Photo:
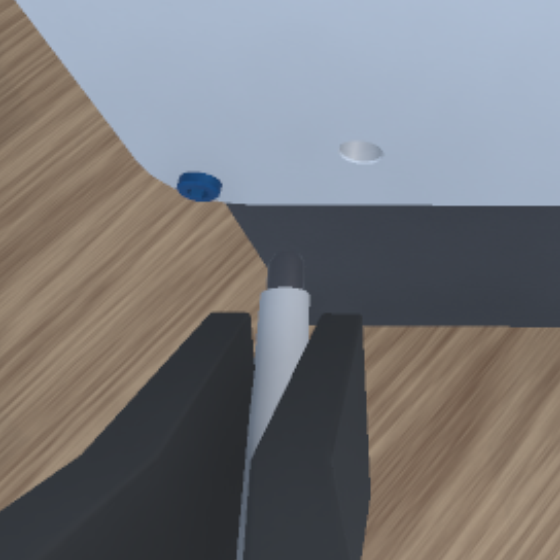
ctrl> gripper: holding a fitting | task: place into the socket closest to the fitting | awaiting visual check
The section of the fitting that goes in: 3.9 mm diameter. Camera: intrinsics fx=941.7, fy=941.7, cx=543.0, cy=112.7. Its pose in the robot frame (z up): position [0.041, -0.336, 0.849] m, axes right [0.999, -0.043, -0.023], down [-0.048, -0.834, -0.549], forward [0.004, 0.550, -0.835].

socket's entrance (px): (360, 152)
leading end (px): (287, 255)
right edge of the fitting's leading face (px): (300, 255)
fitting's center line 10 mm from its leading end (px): (282, 346)
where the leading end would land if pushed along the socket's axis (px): (299, 184)

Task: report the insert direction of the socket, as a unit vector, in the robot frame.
[0.06, 1.00, 0.00]

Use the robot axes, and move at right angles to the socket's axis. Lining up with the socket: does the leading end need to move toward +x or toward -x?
+x

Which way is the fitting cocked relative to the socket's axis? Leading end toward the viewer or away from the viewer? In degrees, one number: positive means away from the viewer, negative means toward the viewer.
-2

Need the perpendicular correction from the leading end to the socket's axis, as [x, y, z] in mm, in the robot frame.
[8.3, -0.5, 7.0]

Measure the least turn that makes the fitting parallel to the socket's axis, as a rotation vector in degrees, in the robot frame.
[-4, 0, -6]

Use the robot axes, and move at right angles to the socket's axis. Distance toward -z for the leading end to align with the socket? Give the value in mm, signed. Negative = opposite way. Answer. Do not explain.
-7.0

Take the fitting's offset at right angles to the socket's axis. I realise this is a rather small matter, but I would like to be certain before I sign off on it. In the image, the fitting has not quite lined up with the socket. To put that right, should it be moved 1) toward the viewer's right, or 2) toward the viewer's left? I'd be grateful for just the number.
1

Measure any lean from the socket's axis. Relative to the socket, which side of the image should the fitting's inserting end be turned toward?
Right

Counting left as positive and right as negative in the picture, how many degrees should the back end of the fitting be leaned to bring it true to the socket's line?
6°

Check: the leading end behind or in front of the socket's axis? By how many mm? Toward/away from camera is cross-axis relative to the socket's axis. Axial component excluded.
9.1 mm behind
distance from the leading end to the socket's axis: 10.8 mm
